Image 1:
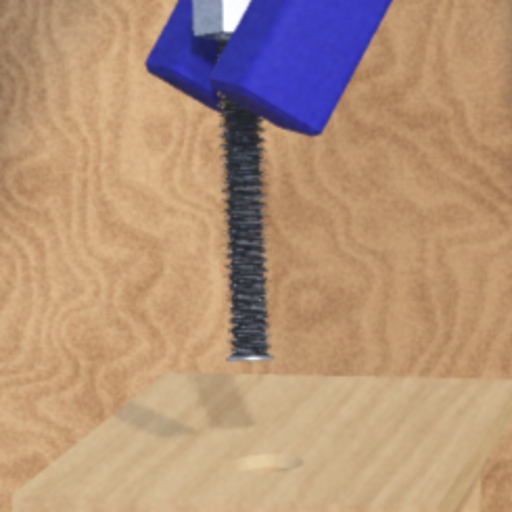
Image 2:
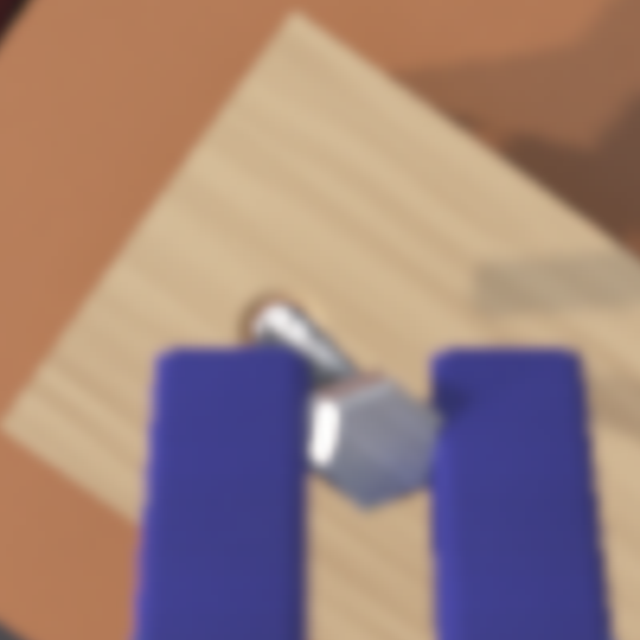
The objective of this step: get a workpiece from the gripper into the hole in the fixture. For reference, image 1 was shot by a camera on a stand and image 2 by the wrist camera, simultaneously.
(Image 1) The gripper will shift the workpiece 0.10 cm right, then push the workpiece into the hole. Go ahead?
No. Swing the workpiece's rear end 12 deg to the near side, pivoting on its tip. Then make that move, and slide it straight in.
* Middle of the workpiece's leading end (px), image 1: [250, 361]
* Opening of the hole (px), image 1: [267, 463]
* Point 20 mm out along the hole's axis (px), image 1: [258, 217]
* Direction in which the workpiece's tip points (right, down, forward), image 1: [0.03, 1.00, 0.02]
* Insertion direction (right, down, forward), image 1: [0.01, 0.97, 0.22]
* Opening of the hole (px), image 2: [281, 331]
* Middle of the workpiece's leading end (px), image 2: [285, 334]
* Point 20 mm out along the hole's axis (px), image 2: [272, 376]
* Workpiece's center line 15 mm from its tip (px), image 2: [329, 387]
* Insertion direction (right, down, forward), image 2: [-0.01, -0.20, 0.98]
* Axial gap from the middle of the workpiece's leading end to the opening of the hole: 0.85 cm
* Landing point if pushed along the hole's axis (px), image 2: [288, 317]
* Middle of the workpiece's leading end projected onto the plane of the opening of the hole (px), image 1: [254, 463]
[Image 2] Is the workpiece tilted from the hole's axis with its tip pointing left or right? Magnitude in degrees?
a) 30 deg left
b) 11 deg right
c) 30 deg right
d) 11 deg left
d
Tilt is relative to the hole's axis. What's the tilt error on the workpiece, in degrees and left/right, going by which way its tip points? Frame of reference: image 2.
11° left
